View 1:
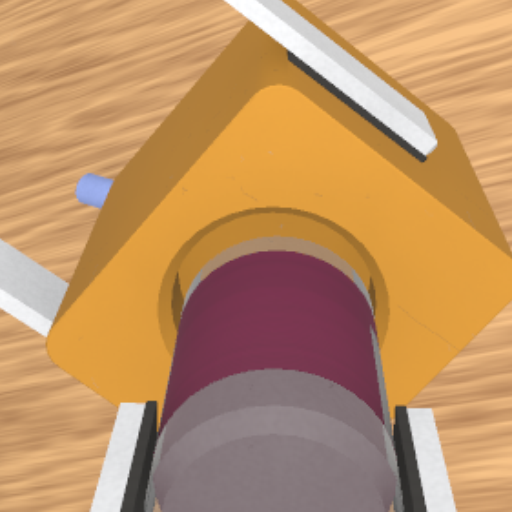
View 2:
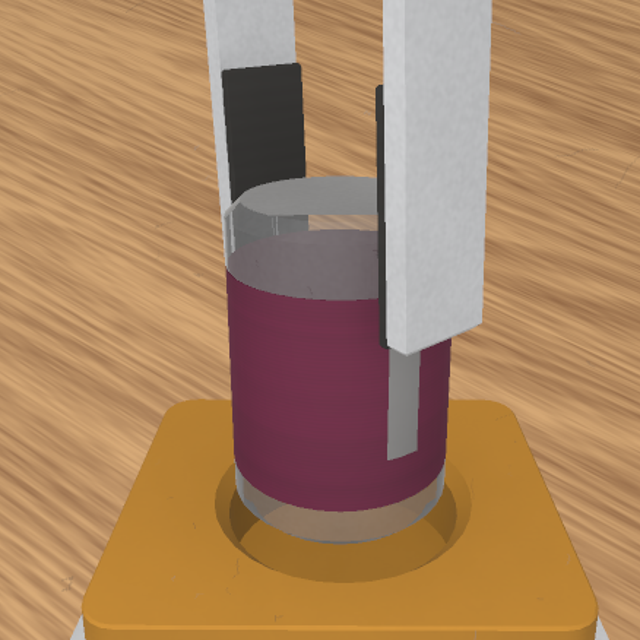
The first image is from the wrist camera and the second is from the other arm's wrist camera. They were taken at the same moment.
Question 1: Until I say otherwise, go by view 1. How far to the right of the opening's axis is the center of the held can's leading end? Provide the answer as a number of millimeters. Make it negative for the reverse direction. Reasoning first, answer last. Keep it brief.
Leading end at (277,315), opening at (273,312)
Gap along the axis ≈ 0.7 mm
Pushed straight in, it lands at (277,313)
Its miss has a component of 4.4 px to the right
Scale that way ≈ 6.49 px/mm
Offset = 4.4 / 6.49 = 0.7 mm
So: 0.7

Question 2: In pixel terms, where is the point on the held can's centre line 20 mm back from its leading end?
(276,401)

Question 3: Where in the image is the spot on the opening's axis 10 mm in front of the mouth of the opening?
(272,352)

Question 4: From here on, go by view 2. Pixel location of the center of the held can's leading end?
(339,484)

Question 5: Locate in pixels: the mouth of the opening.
(342,491)

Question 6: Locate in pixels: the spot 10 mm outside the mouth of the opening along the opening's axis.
(343,428)

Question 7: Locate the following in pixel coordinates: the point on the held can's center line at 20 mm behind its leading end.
(340,355)

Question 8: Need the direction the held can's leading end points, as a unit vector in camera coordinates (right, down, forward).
[0.00, 0.96, 0.29]

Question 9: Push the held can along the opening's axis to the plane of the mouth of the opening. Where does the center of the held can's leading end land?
(339,489)
